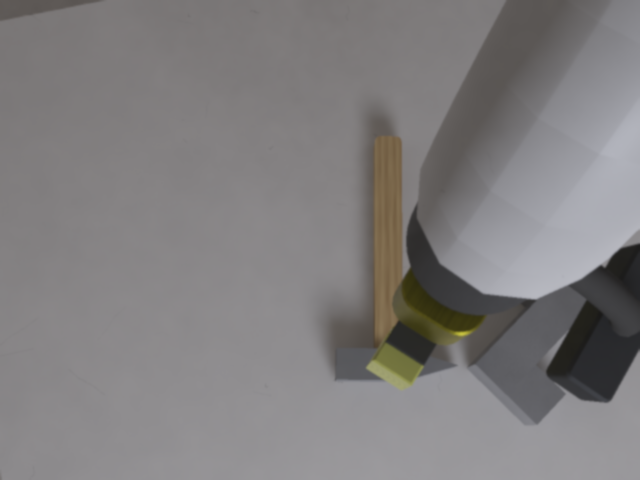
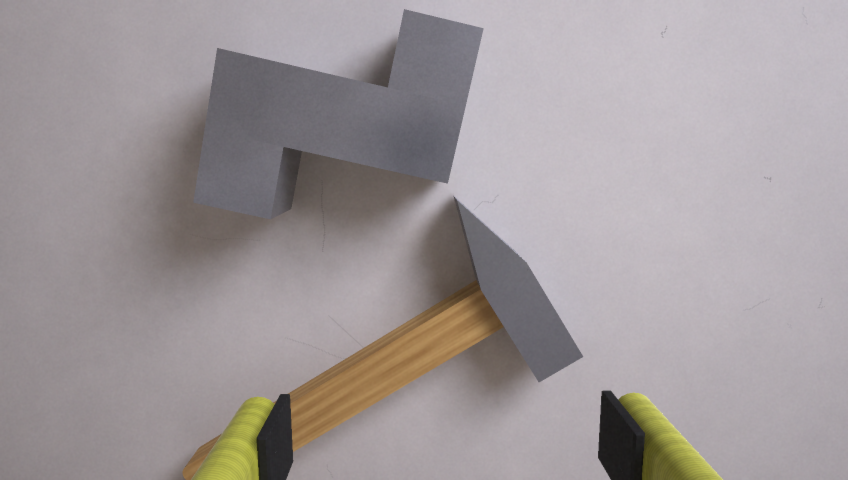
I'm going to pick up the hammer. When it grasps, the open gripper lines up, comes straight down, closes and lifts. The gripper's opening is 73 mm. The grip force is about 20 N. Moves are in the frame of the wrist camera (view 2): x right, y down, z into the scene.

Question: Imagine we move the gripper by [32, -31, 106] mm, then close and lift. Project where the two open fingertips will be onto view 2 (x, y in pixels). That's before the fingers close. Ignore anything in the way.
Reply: [425, 271] and [594, 270]

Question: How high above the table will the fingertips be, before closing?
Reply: 7 mm

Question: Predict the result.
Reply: It's held firmly, and lifts cleanly.
